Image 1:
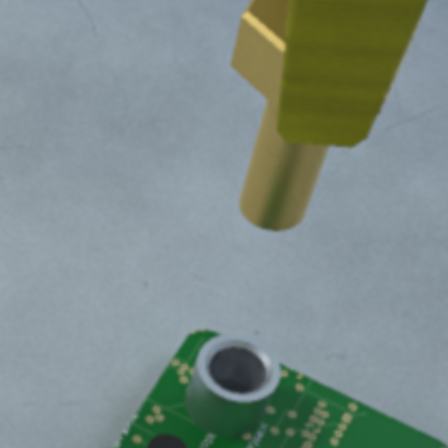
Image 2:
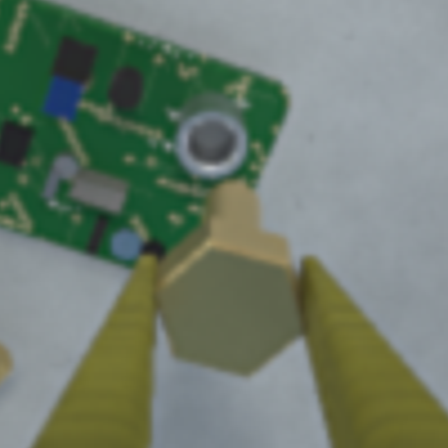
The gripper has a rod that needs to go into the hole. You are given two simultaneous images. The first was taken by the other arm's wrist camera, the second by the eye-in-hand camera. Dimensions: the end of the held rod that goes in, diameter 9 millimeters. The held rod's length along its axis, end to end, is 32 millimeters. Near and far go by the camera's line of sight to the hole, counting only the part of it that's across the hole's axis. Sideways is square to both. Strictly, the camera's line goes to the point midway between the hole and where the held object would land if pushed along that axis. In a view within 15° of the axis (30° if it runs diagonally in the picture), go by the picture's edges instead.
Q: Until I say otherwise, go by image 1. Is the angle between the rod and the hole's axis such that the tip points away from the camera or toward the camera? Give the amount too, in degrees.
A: 3 deg away

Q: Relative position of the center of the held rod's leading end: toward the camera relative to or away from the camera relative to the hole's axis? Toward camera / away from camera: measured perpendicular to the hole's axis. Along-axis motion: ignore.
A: away

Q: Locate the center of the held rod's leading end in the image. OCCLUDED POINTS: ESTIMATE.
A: (270, 211)

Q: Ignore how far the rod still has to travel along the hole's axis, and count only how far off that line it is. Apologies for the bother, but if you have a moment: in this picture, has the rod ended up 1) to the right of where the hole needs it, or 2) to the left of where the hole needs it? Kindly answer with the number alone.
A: 2

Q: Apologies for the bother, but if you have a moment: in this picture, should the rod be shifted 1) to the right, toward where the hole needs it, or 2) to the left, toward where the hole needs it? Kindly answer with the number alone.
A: 1

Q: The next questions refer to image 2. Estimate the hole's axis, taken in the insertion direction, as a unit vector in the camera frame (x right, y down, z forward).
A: [0.02, -0.34, 0.94]

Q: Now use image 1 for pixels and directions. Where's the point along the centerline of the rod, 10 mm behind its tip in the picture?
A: (287, 156)

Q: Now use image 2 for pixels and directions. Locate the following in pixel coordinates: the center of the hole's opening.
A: (211, 145)

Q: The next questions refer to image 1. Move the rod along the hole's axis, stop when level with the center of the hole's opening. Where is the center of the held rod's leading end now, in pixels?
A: (221, 349)

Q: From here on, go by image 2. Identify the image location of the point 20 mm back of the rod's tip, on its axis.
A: (230, 267)

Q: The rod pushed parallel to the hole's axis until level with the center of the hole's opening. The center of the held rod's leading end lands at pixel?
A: (227, 130)

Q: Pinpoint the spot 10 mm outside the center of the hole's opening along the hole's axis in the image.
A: (212, 167)

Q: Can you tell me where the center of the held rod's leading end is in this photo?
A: (232, 205)

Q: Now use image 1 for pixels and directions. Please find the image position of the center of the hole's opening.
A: (238, 366)

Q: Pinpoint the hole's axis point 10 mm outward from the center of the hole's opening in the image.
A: (254, 327)
